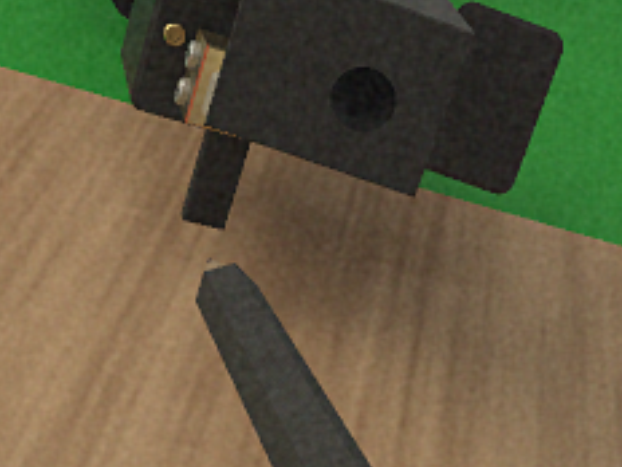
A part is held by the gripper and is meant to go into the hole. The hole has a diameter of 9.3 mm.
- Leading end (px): (209, 261)
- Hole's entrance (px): (363, 99)
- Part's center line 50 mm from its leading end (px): (294, 417)
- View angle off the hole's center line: 10°
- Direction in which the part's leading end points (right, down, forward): [-0.37, -0.36, 0.86]
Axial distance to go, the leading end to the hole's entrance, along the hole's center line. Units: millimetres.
Can't tell exactly from nearly end-on: about 0 to 14 mm. A look from the side would settle it.
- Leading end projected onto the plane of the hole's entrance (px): (219, 240)
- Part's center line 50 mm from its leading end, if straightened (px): (137, 421)
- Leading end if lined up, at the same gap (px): (362, 113)
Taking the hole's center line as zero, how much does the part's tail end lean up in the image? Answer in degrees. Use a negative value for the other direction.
-1
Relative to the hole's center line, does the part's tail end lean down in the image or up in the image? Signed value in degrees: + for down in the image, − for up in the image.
+1
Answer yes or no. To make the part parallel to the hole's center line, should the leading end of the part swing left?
No
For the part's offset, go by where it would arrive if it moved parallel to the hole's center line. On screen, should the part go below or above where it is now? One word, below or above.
above
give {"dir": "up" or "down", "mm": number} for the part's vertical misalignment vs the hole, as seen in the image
{"dir": "down", "mm": 20.5}
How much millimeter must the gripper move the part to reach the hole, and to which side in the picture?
22.1 mm to the right
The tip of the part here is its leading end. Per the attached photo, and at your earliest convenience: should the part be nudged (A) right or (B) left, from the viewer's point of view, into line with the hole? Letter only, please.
A
